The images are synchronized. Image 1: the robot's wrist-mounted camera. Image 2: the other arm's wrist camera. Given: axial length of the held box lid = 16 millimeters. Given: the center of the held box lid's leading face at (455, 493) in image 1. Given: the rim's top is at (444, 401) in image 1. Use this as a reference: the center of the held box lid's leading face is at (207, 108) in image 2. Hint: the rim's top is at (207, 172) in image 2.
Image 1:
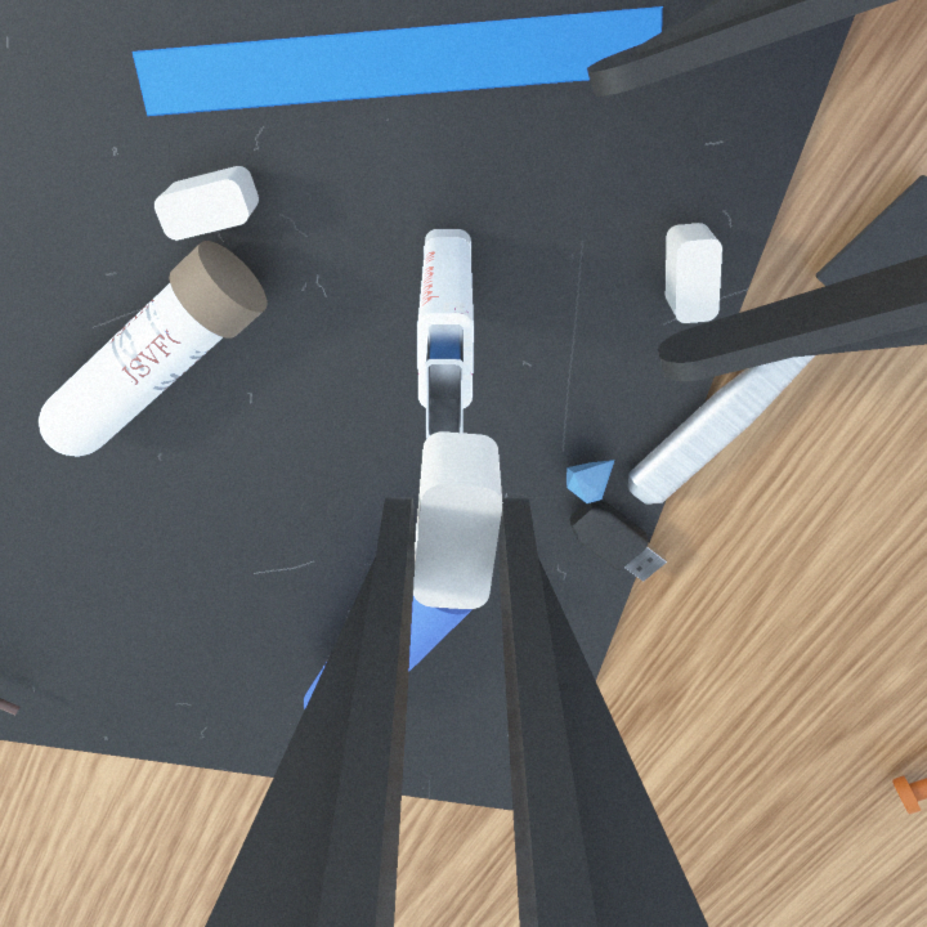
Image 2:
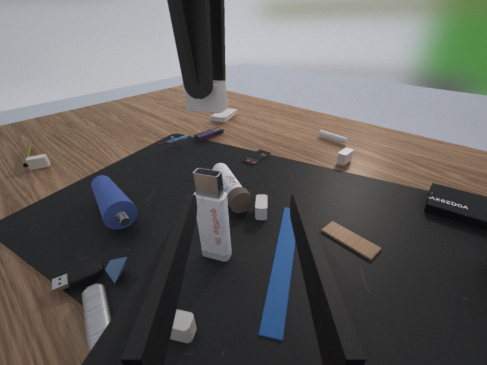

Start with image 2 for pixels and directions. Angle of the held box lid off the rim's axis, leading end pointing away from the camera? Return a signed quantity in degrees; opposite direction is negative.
-0.7

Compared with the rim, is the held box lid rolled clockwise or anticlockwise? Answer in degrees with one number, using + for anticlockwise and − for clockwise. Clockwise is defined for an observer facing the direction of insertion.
-4.7

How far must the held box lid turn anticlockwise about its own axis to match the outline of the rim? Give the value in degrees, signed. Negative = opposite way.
4.7

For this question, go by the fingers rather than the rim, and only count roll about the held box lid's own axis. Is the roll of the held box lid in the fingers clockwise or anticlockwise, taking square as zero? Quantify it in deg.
Clockwise, 5.3 degrees

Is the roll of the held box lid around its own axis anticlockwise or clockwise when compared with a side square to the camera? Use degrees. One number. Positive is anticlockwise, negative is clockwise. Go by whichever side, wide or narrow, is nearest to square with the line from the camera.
-33.0

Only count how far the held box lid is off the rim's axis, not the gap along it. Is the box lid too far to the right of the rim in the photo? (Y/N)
Y

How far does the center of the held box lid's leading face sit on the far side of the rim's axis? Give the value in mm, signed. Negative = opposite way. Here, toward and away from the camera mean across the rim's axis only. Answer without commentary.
-5.7

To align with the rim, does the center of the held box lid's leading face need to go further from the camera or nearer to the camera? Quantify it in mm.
Further, 5.7 mm

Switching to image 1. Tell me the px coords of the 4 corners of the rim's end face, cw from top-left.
(425, 359), (463, 359), (462, 441), (426, 441)

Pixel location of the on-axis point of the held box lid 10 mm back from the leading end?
(456, 527)

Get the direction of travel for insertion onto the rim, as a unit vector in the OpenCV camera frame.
[0.00, -0.51, 0.86]

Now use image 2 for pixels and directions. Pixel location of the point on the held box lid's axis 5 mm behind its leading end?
(206, 101)

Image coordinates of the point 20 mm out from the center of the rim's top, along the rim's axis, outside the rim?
(204, 147)

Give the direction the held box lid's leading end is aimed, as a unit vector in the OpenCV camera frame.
[0.07, 0.84, 0.54]

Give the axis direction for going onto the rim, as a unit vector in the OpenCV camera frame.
[0.03, 0.84, 0.54]

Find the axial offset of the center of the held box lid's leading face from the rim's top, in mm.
49.3 mm

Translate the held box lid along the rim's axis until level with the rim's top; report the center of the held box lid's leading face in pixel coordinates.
(214, 175)

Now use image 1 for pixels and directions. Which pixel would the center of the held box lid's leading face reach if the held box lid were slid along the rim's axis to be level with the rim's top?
(456, 372)
